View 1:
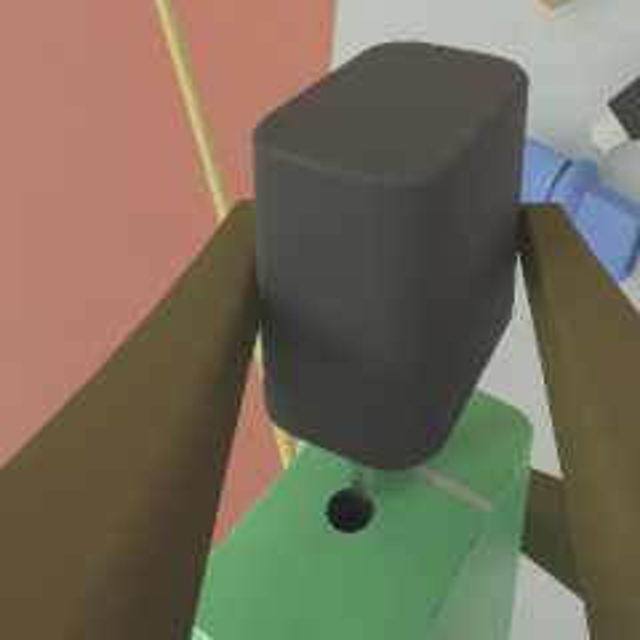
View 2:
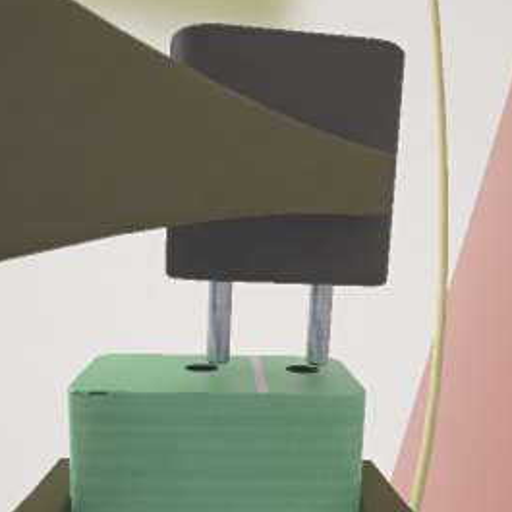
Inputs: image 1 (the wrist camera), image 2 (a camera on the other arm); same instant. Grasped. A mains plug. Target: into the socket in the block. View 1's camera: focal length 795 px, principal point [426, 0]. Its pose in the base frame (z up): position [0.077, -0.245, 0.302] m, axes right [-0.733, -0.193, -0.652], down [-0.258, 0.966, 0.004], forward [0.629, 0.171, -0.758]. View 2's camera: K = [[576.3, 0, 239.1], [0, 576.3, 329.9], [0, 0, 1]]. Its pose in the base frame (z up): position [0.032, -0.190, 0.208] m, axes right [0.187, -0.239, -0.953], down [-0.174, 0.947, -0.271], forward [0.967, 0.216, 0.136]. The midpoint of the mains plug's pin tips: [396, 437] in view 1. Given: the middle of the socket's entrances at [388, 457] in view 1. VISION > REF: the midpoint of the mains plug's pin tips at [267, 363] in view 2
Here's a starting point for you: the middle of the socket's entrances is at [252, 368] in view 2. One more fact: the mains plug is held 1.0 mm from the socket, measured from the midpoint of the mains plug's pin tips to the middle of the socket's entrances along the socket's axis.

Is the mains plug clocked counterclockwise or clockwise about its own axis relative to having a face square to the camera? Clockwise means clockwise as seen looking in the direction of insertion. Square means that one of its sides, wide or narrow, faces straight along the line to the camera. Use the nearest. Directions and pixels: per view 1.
clockwise
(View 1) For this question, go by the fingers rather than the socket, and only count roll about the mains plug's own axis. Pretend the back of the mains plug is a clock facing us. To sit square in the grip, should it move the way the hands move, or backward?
It should move backward, 26°.
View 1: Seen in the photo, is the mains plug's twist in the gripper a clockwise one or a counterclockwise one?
It's a clockwise twist.
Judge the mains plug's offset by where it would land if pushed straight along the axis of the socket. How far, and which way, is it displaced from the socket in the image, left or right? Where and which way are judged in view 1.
1.2 mm right
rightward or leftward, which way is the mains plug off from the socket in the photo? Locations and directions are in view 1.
rightward
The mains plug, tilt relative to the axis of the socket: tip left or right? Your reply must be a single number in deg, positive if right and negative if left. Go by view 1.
1
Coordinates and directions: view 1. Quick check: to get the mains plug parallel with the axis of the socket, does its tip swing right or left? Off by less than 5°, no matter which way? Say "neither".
neither
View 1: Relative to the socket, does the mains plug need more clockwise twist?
Yes.
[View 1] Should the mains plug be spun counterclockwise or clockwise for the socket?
Clockwise
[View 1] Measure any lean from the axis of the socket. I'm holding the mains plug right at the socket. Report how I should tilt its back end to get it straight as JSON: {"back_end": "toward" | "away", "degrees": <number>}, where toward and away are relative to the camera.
{"back_end": "toward", "degrees": 2}
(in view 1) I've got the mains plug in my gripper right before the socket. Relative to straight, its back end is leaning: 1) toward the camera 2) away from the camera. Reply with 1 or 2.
2
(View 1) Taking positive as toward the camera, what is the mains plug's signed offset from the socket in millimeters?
-2.7 mm
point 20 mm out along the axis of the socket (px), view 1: [392, 348]
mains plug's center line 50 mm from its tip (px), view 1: [402, 131]
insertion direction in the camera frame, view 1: [-0.04, 0.94, 0.34]
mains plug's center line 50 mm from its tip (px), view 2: [281, 85]
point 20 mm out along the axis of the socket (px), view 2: [255, 262]
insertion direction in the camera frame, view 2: [-0.02, 0.98, 0.18]
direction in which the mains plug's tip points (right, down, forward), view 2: [-0.04, 0.99, 0.15]
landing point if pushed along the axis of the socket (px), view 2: [267, 368]
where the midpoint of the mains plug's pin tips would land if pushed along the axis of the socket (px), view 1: [396, 441]
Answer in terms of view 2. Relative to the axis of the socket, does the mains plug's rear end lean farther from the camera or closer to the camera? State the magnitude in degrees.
farther, 2°
